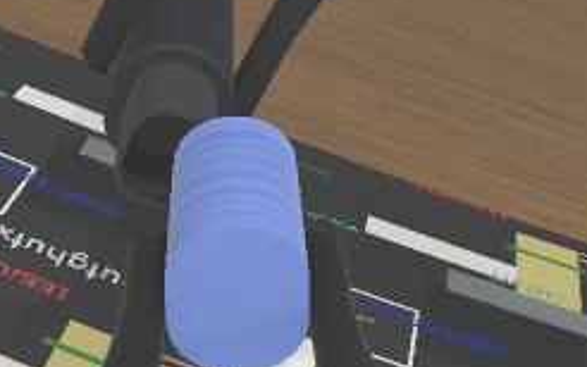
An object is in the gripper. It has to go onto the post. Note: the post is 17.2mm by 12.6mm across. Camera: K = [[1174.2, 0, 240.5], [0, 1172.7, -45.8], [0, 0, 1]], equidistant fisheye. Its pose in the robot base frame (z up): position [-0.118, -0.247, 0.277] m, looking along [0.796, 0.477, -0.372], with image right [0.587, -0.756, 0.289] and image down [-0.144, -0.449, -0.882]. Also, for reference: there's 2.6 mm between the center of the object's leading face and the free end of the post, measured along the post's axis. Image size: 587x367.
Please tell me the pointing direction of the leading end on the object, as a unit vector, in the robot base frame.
[0.79, 0.61, -0.07]
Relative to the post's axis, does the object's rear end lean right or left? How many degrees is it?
0.0°
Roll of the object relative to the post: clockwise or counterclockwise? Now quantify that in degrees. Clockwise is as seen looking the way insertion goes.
Counterclockwise, 21.5°
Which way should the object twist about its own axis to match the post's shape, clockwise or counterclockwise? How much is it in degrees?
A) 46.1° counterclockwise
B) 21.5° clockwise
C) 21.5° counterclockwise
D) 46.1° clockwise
B
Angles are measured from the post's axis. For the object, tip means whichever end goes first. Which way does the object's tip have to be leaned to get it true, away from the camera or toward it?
Toward
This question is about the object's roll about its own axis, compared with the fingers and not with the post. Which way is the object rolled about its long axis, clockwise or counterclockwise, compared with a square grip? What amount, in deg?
0.0°
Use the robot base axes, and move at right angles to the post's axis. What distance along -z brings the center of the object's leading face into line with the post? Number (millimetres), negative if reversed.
+0.6
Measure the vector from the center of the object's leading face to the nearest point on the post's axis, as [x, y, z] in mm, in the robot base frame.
[-6.5, 8.1, -0.6]
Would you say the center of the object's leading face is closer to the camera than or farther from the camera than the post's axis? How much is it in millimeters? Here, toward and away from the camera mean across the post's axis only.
Farther, 2.0 mm
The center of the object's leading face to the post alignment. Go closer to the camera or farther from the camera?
Closer
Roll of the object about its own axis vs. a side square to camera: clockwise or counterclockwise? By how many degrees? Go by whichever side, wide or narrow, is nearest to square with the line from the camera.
0.0°
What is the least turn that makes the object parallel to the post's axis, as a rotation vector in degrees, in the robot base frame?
[3, -4, 1]
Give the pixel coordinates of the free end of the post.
[163, 159]
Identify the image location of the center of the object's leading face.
[235, 184]
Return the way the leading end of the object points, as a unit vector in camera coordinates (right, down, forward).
[-0.01, -0.32, 0.95]
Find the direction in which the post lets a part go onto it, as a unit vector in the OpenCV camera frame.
[-0.01, -0.40, 0.91]
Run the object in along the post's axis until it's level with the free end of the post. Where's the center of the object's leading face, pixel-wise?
[235, 173]
